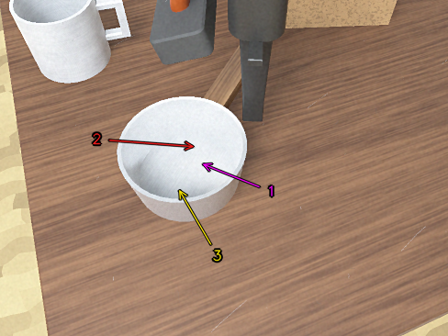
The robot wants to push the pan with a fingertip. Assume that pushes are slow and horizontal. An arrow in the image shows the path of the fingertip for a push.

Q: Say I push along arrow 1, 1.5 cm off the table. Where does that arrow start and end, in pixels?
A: From (259, 186) to (203, 164)

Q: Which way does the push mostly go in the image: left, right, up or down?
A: left

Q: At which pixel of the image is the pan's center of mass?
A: (190, 156)

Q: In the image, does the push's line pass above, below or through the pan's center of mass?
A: Through it

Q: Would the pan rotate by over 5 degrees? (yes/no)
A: no
